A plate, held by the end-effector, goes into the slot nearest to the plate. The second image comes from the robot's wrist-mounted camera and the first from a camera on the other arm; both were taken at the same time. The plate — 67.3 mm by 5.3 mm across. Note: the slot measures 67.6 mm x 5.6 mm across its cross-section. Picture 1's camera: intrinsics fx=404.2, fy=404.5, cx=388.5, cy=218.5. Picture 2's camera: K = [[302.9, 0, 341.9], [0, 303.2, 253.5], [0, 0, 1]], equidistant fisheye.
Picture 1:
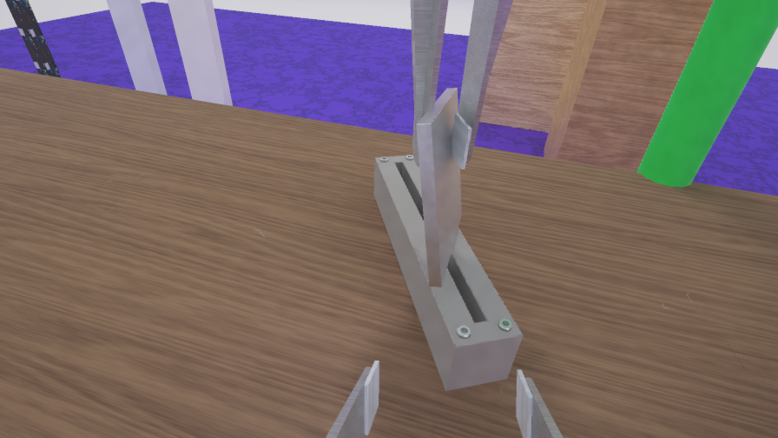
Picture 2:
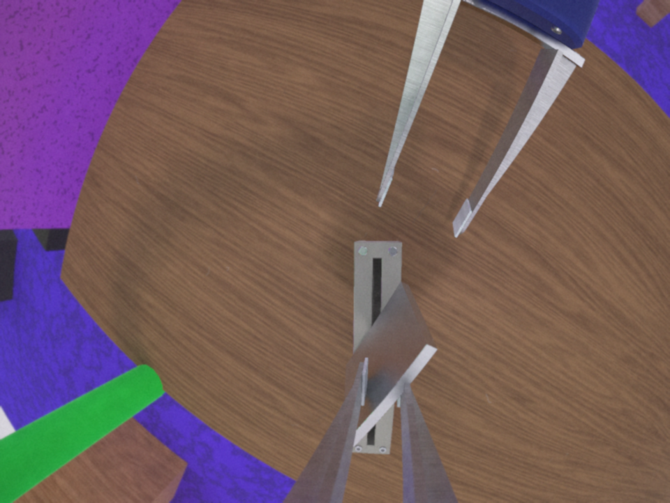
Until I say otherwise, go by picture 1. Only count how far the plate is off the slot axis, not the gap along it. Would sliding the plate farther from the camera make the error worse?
Yes
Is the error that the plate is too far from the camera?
Yes
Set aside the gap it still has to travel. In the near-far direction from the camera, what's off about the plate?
It's too far from the camera.
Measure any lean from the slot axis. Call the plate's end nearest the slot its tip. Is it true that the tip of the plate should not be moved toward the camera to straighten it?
Yes
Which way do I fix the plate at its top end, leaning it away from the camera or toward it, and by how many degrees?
Toward the camera, 8°
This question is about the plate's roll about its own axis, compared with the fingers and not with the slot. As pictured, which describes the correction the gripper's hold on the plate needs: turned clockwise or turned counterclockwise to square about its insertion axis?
It needs to be turned counterclockwise.
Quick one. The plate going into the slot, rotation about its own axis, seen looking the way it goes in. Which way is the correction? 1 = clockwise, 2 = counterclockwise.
2
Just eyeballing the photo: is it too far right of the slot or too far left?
It's too far left.
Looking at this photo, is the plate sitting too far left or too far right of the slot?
It's sitting too far left.
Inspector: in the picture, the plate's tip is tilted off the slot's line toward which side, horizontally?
Right
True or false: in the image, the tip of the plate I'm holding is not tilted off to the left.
True
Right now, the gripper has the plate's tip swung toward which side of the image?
Right
